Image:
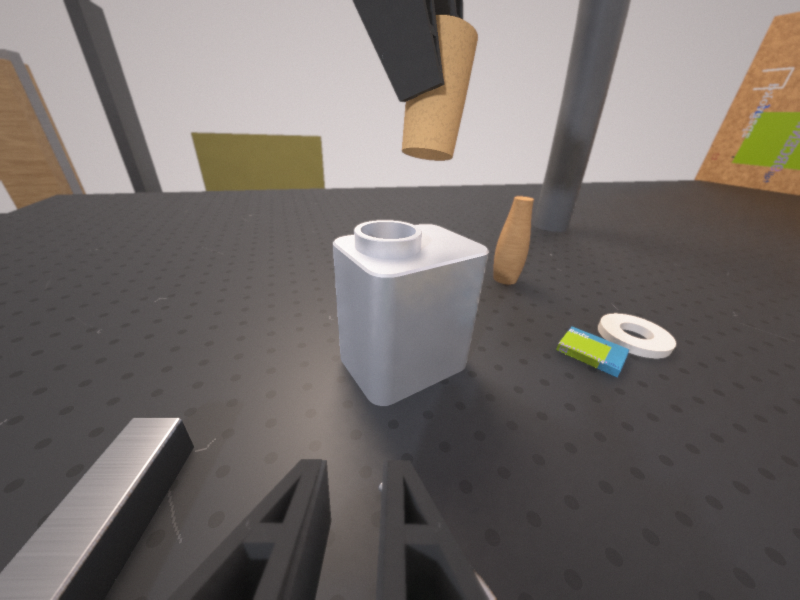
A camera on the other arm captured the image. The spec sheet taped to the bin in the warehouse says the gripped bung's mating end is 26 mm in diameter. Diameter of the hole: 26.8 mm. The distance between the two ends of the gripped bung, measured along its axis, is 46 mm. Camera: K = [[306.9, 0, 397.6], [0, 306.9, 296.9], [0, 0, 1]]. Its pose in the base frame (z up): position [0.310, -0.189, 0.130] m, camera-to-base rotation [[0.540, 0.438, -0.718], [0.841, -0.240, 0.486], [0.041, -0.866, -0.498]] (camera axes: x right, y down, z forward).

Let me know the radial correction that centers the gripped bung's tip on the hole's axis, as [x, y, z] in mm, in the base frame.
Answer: [-1.5, -18.7, 0.0]
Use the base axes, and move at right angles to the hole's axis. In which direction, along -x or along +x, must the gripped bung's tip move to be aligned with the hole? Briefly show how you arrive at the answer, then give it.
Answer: Move right ≈ -16.2 mm, along [0.57, 0.82, 0.00]
Move to the far side ≈ -9.4 mm, along [-0.82, 0.57, 0.00]
x: -16.2 × 0.57 + -9.4 × -0.82 = -1.5 mm
Answer: -x
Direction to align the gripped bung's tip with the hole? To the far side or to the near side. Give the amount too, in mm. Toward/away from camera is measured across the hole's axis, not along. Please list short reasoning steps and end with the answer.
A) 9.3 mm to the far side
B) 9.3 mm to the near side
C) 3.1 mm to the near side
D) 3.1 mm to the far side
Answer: Tip at (427,154), hole at (388,229)
Gap along the axis ≈ 32.8 mm
Pushed straight in, it lands at (421,225)
Its miss has a component of 5.7 px to the far side
Scale that way ≈ 0.61 px/mm
Offset = 5.7 / 0.61 = 9.3 mm
Answer: B
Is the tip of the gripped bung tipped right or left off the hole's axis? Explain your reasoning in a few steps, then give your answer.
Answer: Tip at (427,154)
30 mm back along its center line: (438,80)
If it were straight, that would be at (433,73)
The difference has a component of 6.5 px right
At about 2.39 px/mm, that's 6.5 / 2.39 = 2.7 mm
Its top leans asin(2.7 / 30) = 5° that way, so its tip points left
Answer: Left
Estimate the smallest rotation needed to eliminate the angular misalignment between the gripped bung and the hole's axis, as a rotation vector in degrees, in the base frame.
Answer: [13, 10, 0]
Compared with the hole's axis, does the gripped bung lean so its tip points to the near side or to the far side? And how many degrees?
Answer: Near side, 16 degrees
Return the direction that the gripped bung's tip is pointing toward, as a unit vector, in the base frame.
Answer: [0.17, -0.23, -0.96]
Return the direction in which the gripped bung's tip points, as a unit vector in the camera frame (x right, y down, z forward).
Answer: [-0.14, 0.96, 0.24]
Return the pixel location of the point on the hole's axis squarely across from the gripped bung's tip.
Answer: (390,154)
